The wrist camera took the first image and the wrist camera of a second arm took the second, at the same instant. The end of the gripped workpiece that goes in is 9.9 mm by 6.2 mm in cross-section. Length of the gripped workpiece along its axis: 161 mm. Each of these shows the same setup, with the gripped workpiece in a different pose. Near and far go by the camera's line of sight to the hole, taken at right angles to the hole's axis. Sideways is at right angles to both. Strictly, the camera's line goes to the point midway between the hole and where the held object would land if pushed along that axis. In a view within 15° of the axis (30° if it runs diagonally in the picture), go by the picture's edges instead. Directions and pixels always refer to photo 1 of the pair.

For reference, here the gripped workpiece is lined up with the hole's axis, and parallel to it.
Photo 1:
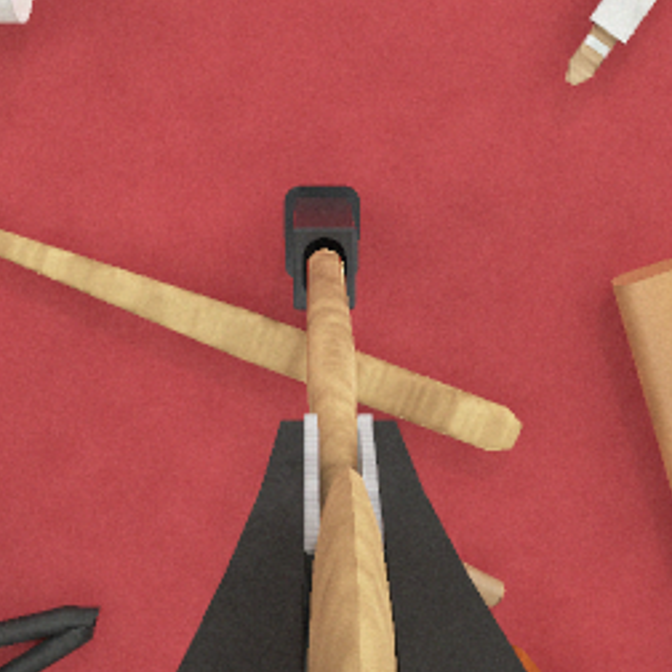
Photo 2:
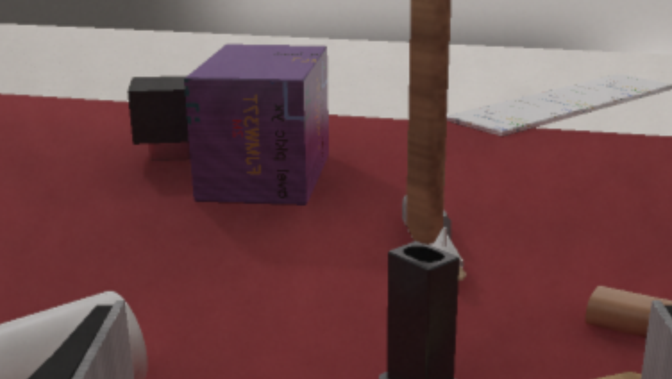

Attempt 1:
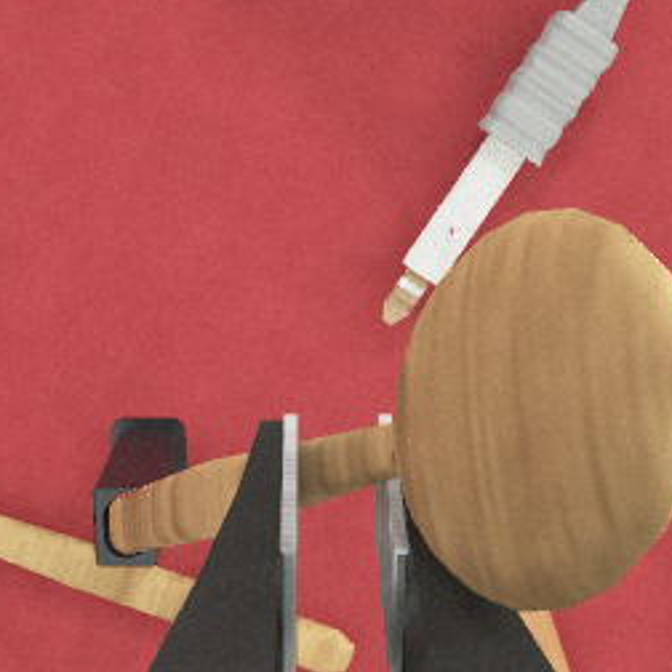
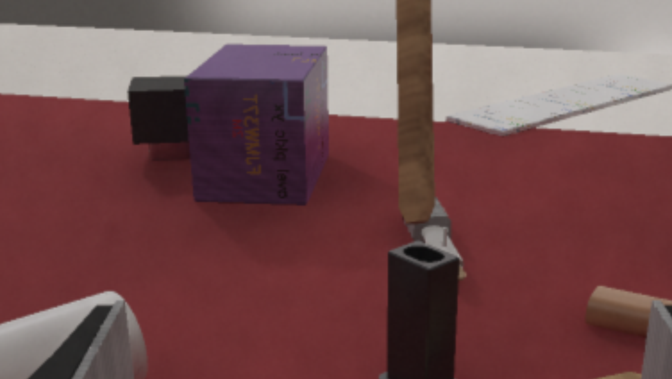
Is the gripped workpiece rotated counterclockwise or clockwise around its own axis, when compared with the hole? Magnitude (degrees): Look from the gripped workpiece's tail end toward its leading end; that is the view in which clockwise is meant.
0 degrees

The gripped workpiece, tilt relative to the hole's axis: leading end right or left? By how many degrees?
left, 10 degrees

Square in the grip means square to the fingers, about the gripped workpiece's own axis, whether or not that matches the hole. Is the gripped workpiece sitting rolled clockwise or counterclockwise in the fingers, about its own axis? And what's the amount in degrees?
counterclockwise, 4 degrees

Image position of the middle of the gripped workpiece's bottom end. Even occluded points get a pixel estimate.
(123, 525)

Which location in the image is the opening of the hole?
(125, 528)

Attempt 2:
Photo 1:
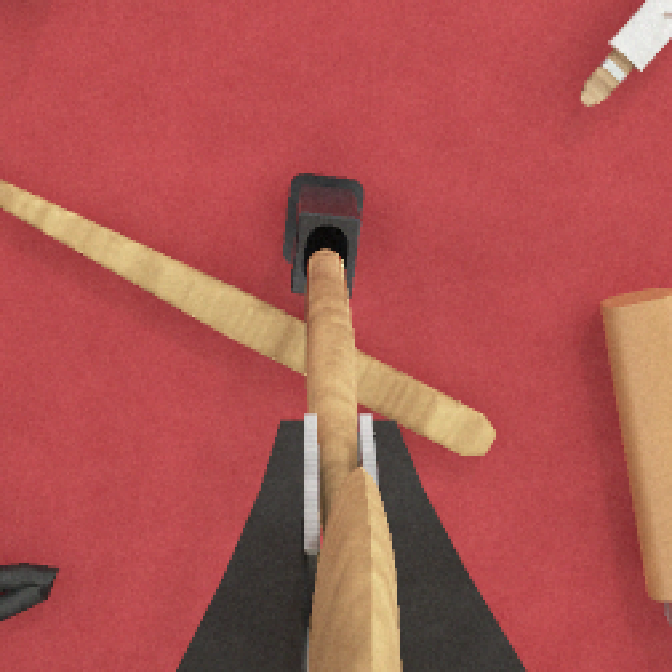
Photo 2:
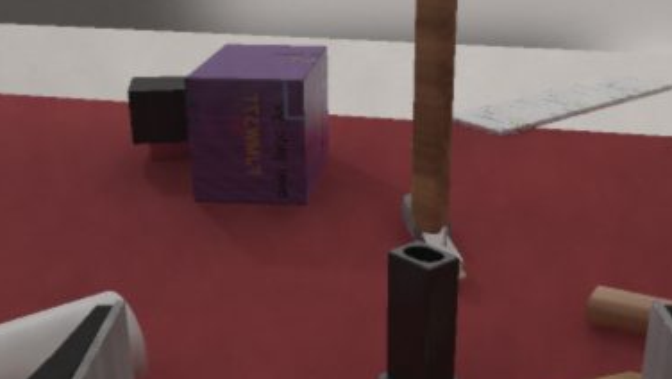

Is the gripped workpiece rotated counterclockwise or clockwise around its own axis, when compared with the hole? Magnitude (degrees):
counterclockwise, 3 degrees

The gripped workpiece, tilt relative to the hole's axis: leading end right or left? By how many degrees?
0 degrees

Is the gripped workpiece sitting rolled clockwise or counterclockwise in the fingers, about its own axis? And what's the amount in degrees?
clockwise, 4 degrees

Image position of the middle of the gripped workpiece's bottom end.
(324, 273)

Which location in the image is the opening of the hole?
(325, 256)
